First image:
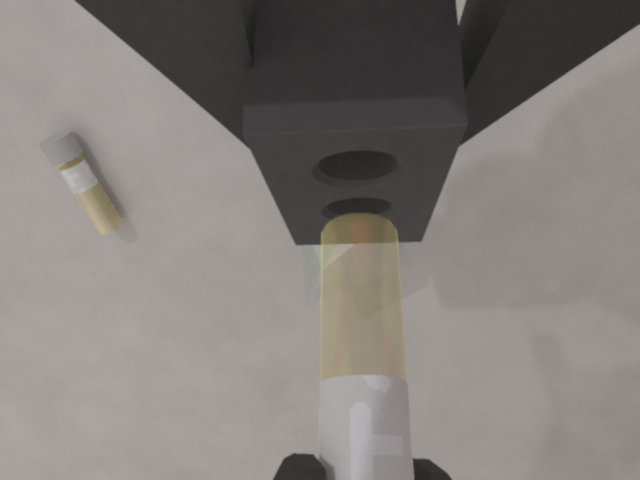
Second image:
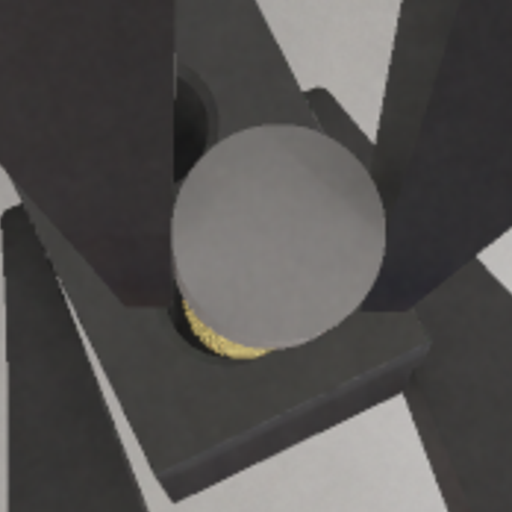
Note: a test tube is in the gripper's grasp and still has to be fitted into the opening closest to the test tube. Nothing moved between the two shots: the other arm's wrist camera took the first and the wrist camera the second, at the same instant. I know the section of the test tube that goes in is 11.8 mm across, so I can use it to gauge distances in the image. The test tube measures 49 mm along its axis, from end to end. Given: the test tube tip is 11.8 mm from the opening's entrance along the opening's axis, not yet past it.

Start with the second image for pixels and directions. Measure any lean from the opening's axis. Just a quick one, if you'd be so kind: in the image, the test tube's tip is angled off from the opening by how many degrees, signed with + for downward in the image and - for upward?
-10°

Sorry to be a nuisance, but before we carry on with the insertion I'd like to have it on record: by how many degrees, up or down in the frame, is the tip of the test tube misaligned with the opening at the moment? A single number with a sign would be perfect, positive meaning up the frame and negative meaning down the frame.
+10°

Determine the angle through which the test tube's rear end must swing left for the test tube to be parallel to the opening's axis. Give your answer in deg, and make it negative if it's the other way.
5

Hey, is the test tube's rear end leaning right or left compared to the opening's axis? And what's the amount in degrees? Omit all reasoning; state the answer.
Right, 5°

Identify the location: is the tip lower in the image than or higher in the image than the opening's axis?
Lower

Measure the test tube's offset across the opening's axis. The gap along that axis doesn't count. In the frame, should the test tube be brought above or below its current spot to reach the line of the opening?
Above

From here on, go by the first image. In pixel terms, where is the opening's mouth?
(358, 171)

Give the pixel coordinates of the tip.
(358, 229)

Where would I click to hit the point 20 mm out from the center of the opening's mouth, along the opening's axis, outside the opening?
(361, 286)

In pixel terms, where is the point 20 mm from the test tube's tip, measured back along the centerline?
(362, 356)

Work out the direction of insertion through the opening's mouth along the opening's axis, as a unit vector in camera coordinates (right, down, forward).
[-0.01, -0.96, 0.28]

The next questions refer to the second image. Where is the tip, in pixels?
(243, 298)

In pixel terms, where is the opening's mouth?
(228, 292)

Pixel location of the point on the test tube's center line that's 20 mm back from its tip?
(254, 277)

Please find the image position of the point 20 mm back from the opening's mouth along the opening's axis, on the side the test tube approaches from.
(218, 236)

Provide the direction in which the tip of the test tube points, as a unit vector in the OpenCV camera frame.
[-0.02, -0.07, 1.00]

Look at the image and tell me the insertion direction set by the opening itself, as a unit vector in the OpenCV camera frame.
[0.06, 0.09, 0.99]

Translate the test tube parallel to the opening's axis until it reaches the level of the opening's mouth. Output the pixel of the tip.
(247, 326)

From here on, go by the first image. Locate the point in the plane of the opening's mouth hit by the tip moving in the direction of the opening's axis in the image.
(357, 160)
